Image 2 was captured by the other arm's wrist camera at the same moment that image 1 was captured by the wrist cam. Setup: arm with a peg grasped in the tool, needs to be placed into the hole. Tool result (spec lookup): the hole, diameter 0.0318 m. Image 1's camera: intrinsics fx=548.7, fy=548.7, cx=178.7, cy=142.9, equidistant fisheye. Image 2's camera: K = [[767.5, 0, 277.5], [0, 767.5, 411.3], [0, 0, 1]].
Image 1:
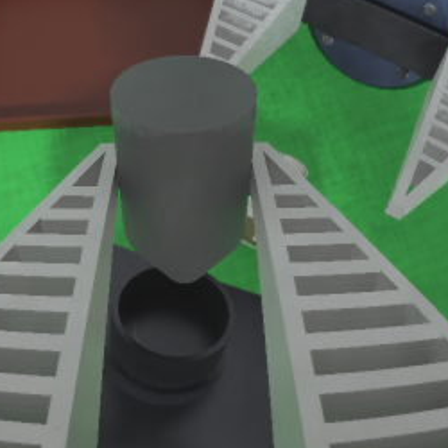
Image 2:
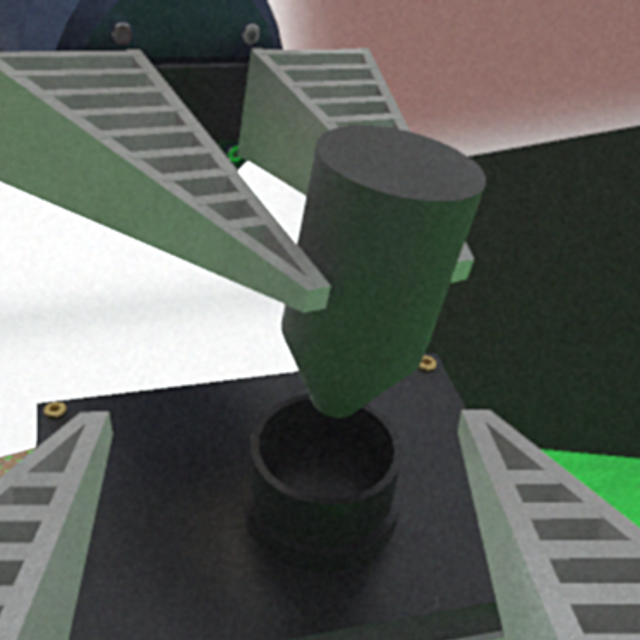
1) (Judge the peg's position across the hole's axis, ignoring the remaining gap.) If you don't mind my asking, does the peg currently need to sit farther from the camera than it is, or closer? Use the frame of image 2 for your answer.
farther
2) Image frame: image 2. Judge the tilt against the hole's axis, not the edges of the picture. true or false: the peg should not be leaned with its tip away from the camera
false
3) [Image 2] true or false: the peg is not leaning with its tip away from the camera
true
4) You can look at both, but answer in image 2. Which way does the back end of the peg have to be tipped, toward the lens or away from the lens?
Toward the lens
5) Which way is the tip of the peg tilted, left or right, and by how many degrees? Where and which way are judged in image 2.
Left, 7.3 degrees
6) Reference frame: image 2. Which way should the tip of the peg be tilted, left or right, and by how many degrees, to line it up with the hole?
Right, 7.3 degrees
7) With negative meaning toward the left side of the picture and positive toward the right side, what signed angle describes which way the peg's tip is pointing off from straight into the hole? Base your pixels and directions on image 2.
-7.3°
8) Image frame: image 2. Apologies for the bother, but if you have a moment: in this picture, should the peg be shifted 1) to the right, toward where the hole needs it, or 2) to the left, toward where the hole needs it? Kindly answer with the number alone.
2
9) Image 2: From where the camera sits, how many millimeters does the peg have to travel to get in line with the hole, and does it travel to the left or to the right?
0.7 mm, to the left
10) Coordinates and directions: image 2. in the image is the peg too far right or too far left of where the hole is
too far right
